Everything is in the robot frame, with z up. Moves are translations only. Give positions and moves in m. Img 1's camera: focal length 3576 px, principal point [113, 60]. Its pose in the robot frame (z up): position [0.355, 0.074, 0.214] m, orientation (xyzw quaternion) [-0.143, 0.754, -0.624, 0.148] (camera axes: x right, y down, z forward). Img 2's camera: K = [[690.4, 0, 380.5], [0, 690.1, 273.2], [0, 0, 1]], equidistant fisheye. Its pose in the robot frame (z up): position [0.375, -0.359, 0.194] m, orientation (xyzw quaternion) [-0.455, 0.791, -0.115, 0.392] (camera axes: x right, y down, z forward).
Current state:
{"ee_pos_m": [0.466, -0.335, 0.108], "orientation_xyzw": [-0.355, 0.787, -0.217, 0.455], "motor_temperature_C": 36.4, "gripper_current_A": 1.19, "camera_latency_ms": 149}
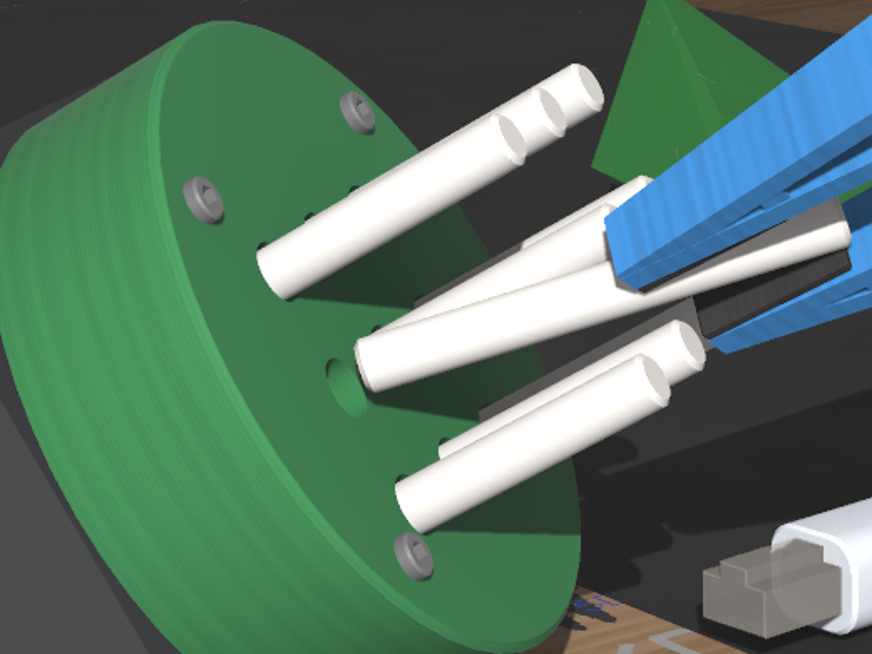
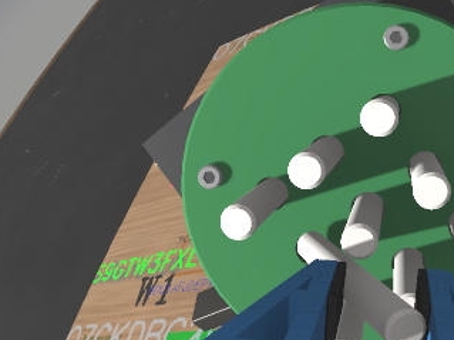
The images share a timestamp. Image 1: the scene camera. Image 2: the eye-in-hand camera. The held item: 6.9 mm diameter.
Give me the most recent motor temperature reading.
36.4 C
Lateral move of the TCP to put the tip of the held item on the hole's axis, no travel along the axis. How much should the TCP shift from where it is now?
[-0.001, 0.001, -0.001]
